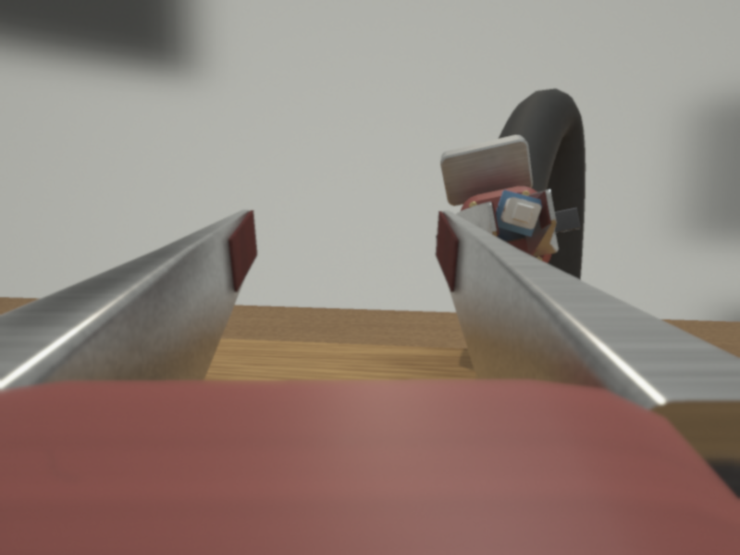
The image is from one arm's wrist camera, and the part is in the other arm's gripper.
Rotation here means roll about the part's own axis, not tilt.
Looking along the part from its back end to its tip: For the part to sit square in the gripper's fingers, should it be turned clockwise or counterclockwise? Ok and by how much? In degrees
28 degrees clockwise
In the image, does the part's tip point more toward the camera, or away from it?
toward
